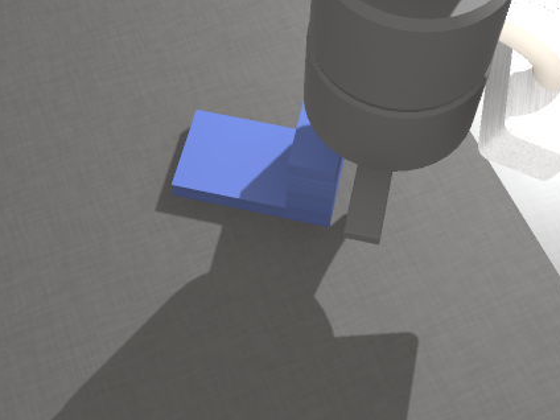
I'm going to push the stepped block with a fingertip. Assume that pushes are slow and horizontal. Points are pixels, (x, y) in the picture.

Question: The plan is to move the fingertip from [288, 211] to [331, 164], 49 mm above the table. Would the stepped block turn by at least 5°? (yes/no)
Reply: yes
